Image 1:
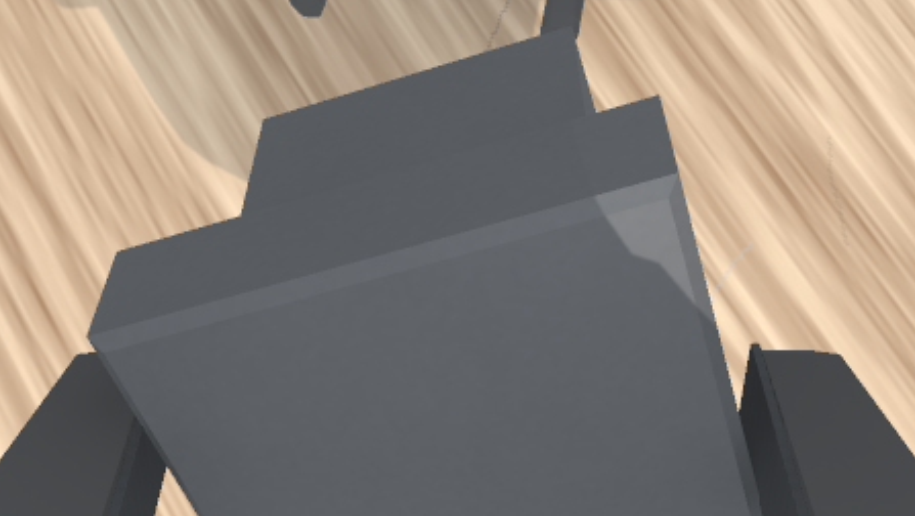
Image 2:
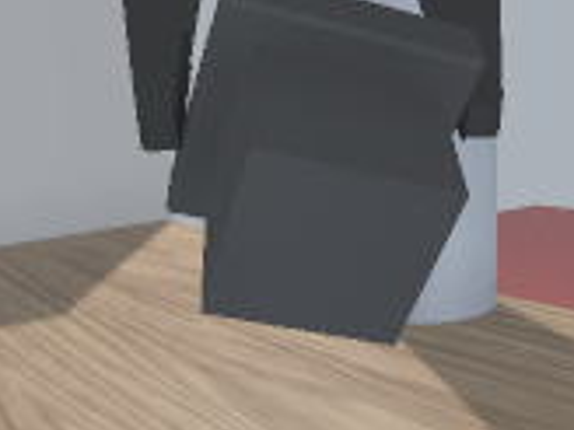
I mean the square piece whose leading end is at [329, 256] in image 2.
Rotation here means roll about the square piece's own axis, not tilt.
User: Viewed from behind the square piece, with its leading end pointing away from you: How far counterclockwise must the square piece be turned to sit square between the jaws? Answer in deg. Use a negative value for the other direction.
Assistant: -18
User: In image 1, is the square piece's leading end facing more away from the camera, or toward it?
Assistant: away
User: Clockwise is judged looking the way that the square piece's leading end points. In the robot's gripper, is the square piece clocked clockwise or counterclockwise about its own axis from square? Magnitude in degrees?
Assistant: counterclockwise, 18°
